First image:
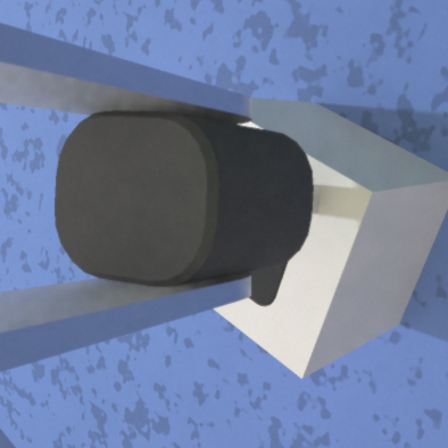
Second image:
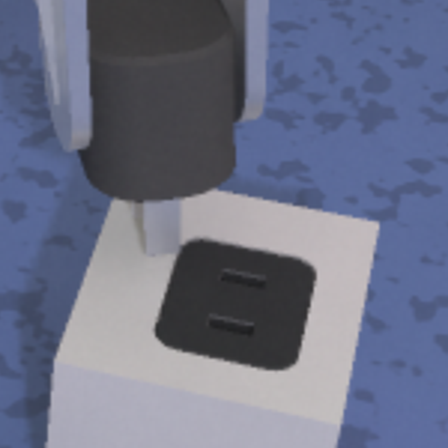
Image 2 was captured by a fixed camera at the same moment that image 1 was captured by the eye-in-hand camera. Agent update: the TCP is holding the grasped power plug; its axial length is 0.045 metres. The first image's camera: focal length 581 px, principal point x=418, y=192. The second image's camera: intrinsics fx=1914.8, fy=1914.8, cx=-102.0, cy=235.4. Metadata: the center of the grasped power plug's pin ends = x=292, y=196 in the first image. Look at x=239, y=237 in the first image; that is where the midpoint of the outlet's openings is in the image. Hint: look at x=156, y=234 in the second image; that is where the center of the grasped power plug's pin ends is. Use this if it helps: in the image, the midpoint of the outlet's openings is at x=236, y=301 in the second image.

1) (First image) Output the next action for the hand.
Swing the grasped power plug's tail end 4 deg toward the bottom of the picture and 9 deg away from the viewer, pivoting on its leading end. Turn it 23 deg clockwise, as seen from its tail end. Shift the grasped power plug 7 mm toward the bottom of the picture and 19 mm away from the viewer. Then push it straight in.

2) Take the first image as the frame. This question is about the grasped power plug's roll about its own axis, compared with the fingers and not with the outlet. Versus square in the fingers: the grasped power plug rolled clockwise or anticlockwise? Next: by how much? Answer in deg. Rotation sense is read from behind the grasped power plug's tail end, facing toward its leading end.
Clockwise, 4 deg

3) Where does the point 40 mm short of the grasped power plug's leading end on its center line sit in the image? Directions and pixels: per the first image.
x=152, y=197

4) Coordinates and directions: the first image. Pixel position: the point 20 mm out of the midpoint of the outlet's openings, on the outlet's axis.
x=168, y=251

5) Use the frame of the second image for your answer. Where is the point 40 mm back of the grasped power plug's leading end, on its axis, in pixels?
x=150, y=39

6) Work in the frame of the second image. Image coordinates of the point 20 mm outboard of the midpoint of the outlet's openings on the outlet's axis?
x=251, y=214

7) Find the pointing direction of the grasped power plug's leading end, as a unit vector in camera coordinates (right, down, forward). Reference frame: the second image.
[0.10, 0.83, 0.55]

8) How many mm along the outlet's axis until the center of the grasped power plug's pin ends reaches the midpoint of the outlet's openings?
1 mm

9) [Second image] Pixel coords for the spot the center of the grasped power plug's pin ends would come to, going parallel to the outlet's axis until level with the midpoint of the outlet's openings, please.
x=155, y=240

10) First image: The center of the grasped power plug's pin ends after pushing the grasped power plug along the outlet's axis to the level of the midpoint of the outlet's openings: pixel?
x=296, y=196

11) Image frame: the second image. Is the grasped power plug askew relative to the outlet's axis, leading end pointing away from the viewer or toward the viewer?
Toward

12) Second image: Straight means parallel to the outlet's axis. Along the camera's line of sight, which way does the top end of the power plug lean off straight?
Away from the camera

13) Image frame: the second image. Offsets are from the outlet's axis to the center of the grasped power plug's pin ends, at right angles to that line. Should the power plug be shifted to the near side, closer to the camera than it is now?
Yes
